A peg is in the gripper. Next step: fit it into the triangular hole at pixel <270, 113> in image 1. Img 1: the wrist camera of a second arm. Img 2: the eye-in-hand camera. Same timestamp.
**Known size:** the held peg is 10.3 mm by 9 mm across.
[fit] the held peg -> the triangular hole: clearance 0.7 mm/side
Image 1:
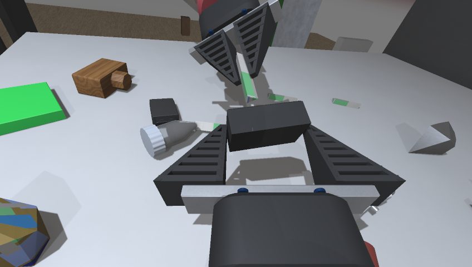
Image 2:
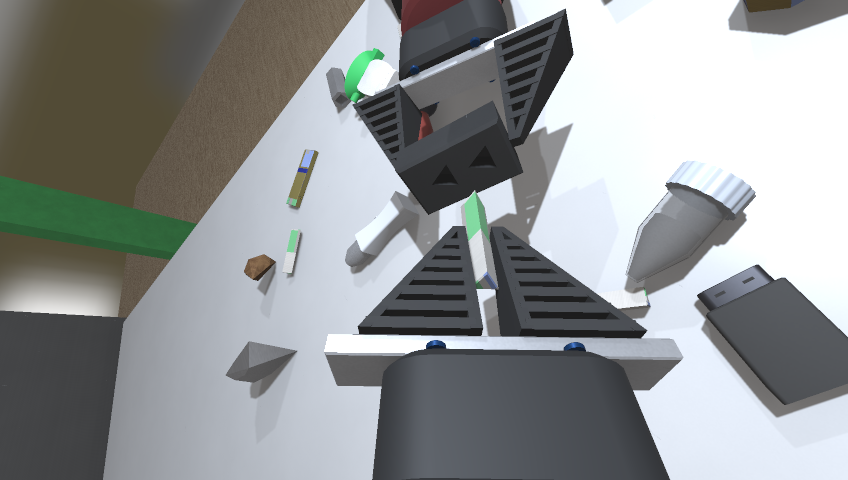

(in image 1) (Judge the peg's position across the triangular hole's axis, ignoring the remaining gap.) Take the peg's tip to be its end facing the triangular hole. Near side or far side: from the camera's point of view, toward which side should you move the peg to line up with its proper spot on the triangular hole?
Near side
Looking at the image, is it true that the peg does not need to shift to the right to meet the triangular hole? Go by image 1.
No
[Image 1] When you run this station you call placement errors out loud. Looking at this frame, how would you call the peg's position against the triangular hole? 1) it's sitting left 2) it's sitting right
1
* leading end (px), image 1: [250, 99]
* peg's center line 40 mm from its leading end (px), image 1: [240, 60]
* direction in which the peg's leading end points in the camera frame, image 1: [0.18, 0.90, -0.40]
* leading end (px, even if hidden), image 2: [473, 200]
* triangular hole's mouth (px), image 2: [445, 178]
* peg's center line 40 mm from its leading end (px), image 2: [483, 271]
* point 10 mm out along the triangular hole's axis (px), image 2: [446, 191]
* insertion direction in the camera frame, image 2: [0.01, -0.69, 0.72]
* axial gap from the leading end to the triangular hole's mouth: 17.5 mm
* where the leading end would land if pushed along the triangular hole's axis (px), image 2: [469, 177]
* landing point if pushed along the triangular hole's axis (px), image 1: [255, 119]
